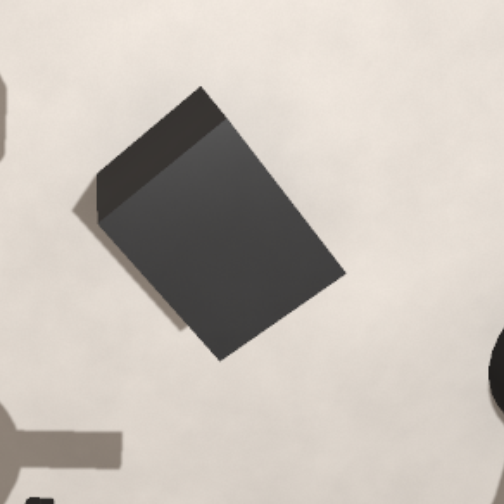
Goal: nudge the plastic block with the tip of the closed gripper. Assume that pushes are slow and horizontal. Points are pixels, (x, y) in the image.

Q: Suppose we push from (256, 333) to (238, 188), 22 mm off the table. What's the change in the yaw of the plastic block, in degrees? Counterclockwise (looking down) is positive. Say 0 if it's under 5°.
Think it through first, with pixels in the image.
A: In the image, it goes mostly up.
The center of mass is at (210, 218). Projected to the push's height, it's at (205, 209).
The push's line passes right of the center of mass.
Pushing up, right of the center of mass, turns it counterclockwise.
Answer: 20
